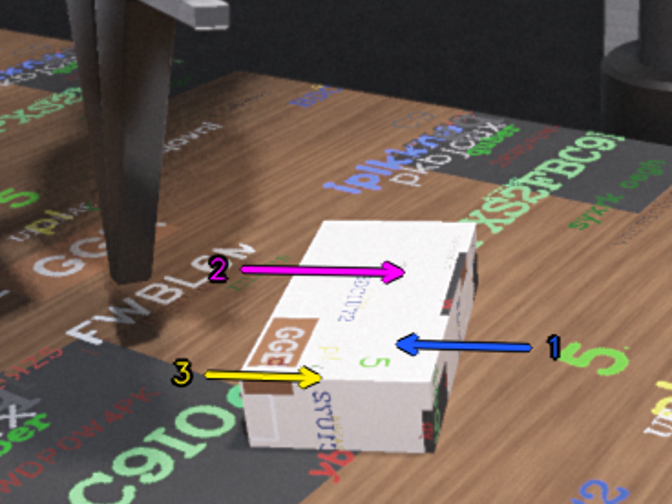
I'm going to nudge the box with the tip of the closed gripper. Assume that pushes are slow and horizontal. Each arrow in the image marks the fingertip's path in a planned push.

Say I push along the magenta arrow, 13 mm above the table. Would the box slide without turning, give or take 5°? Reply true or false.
false

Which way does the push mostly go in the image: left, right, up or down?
right
